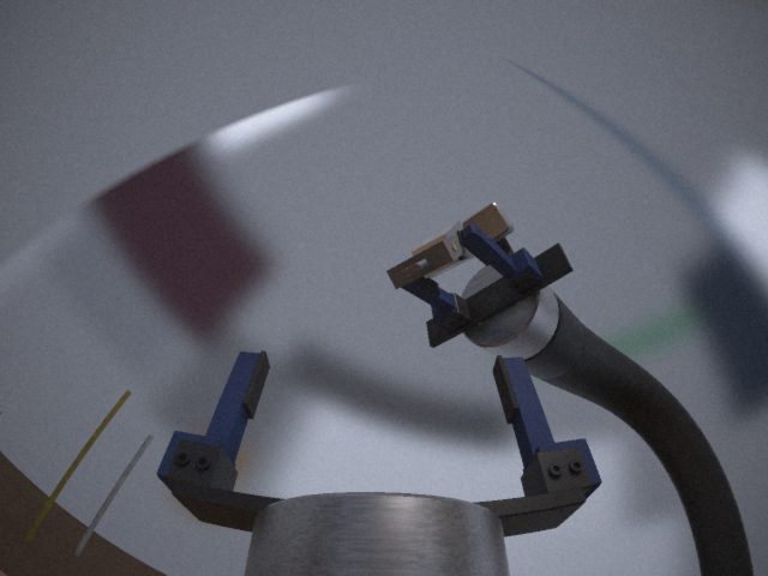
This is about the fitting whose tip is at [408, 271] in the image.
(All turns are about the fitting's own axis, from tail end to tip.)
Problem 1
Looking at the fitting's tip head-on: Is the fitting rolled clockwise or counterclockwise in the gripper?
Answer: Clockwise
